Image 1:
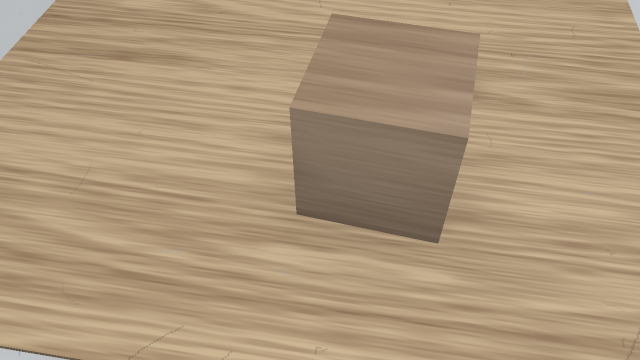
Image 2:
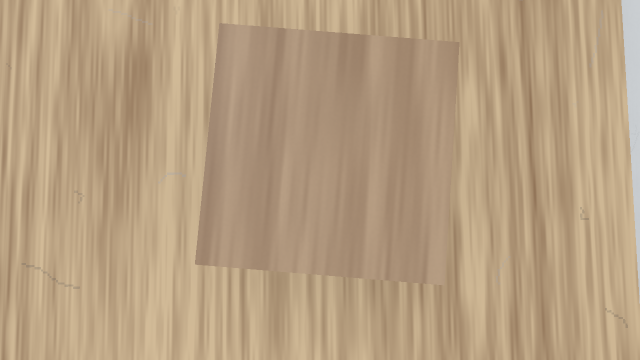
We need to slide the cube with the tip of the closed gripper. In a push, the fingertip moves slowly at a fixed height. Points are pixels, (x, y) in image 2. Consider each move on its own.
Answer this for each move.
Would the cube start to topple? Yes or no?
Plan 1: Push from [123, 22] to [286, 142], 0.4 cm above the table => No
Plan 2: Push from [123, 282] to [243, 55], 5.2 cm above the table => No
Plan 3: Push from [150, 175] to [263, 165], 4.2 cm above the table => No
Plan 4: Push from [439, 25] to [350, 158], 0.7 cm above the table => No
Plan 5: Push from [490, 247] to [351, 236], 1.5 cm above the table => No
